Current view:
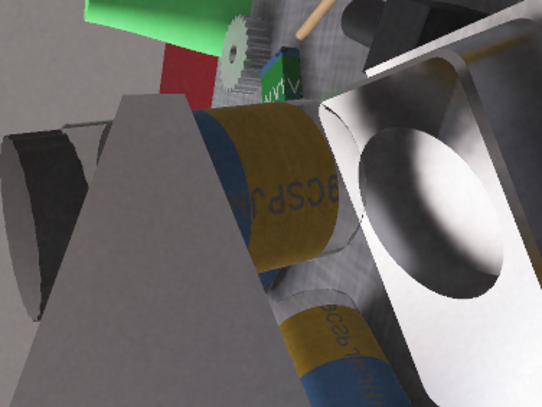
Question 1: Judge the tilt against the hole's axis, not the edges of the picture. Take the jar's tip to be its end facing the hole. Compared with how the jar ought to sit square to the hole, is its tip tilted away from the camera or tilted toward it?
Away from the camera
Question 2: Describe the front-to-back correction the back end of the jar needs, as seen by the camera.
Leaning away from the camera
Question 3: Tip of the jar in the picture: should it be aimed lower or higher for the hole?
higher
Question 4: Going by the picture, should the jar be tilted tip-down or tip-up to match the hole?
tip-up
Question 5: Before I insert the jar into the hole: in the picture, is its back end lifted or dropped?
Lifted
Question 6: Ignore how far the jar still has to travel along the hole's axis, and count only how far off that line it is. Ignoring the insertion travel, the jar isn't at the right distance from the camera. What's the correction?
Bring it closer to the camera.
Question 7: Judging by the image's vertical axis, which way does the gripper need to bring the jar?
Down
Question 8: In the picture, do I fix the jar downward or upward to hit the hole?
Fix it downward in the picture.
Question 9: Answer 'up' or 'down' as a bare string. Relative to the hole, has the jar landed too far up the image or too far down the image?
up
